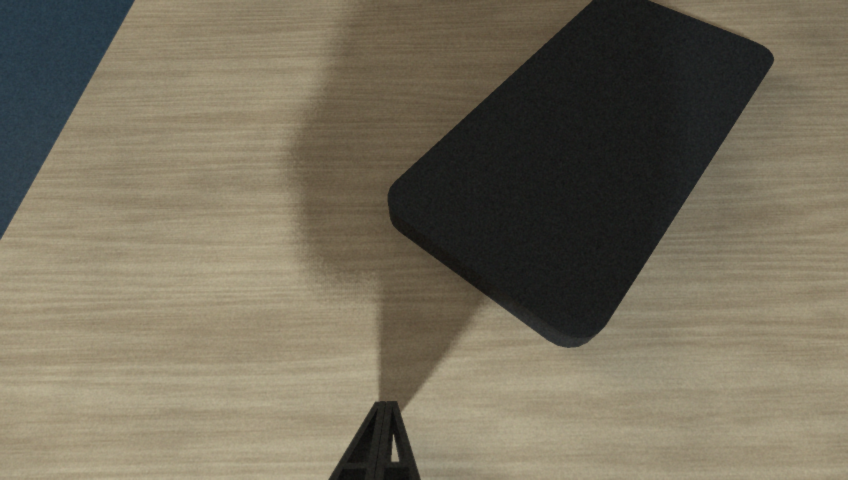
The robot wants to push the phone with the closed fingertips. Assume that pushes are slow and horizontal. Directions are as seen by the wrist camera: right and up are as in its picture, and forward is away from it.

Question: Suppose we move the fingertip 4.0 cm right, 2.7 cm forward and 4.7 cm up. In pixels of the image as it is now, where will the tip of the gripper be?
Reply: [517, 236]

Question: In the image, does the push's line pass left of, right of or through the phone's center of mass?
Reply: Through it

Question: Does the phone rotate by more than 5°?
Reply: No
